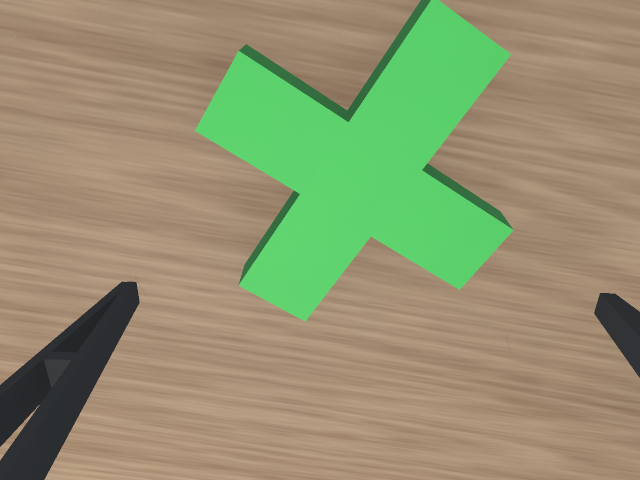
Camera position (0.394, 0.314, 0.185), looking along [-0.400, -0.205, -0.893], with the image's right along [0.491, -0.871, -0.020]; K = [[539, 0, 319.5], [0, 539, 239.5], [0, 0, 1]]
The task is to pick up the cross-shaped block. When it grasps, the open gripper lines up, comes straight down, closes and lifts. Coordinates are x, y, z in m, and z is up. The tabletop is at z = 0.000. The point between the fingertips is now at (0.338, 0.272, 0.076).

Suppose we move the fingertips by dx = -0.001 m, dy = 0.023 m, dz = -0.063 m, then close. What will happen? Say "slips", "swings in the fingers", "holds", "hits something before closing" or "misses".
holds
